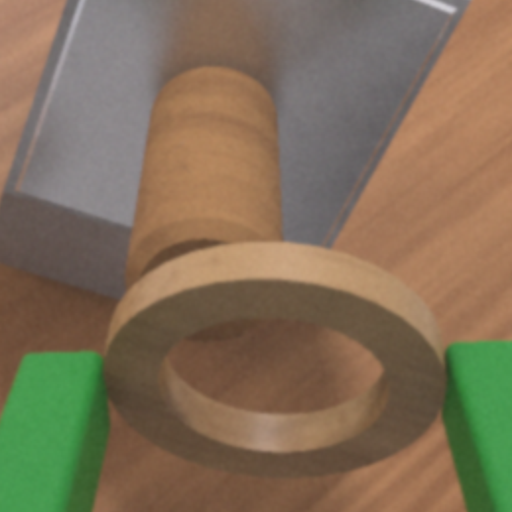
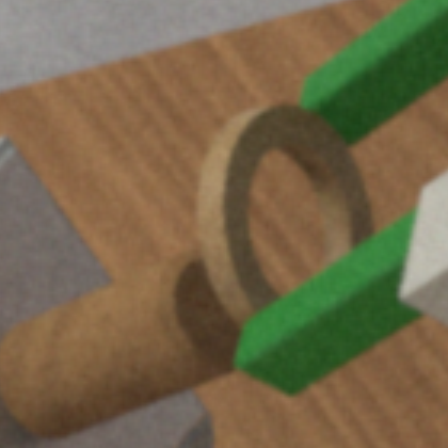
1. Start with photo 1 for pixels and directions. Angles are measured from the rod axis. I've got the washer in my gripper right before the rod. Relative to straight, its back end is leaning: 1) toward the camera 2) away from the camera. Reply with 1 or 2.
2
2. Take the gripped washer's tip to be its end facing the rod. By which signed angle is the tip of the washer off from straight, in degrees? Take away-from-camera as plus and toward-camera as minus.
-11°
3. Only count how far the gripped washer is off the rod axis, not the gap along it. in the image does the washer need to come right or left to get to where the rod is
left
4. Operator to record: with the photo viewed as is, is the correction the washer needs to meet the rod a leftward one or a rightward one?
Leftward
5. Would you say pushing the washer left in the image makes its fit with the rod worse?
No
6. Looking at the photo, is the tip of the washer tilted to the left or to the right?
To the right.
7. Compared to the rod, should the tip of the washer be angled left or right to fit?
Left.
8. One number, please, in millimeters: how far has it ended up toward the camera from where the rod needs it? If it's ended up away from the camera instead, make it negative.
+3 mm
